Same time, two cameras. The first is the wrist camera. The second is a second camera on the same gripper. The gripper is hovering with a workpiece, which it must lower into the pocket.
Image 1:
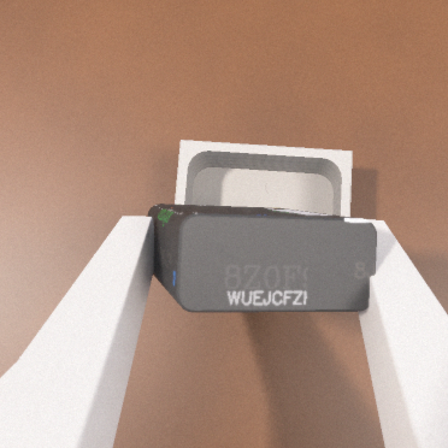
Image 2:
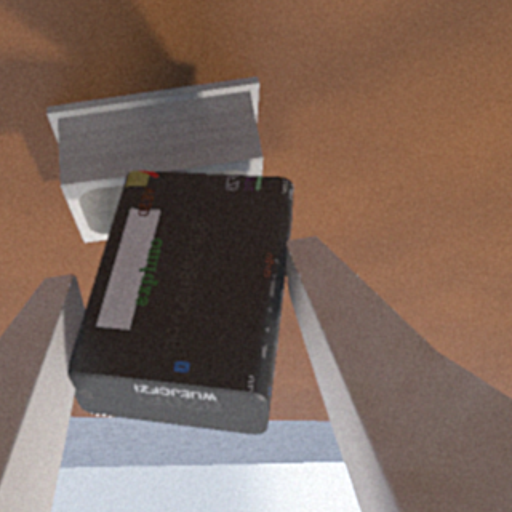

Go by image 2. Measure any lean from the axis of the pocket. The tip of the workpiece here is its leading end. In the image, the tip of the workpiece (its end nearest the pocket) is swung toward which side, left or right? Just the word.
right
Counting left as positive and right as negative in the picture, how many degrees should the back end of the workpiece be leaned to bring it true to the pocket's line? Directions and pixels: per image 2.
-16°
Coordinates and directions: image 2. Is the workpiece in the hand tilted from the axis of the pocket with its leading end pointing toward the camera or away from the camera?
Away
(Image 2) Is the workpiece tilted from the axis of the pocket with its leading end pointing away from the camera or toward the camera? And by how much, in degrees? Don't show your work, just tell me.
Away, 12°
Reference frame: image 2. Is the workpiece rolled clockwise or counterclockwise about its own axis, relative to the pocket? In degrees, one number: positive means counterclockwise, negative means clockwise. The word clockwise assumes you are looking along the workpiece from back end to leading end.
+3
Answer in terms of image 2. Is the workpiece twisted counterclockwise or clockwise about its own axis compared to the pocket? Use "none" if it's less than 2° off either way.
Counterclockwise
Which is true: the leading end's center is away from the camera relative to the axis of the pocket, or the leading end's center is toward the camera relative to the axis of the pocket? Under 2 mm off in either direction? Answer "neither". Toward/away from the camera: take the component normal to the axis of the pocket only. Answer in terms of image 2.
Toward
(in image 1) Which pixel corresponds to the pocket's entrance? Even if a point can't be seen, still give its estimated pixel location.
[263, 194]
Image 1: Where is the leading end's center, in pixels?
[220, 239]
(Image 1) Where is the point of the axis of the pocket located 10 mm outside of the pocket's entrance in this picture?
[264, 186]
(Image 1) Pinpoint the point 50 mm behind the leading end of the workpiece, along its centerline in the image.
[280, 263]
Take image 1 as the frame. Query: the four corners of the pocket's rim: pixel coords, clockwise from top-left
[189, 149], [342, 159], [339, 239], [182, 229]
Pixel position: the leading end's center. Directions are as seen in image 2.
[209, 199]
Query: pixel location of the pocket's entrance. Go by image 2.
[166, 204]
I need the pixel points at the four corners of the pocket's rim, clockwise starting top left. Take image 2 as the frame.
[74, 191], [251, 167], [248, 216], [92, 237]
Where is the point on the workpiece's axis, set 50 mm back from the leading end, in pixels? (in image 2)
[167, 402]
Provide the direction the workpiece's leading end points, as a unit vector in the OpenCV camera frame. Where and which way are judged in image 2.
[0.19, -0.83, 0.52]
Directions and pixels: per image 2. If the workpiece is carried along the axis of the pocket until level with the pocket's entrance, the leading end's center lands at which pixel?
[204, 165]
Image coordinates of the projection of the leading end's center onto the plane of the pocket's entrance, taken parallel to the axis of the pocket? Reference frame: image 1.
[221, 244]
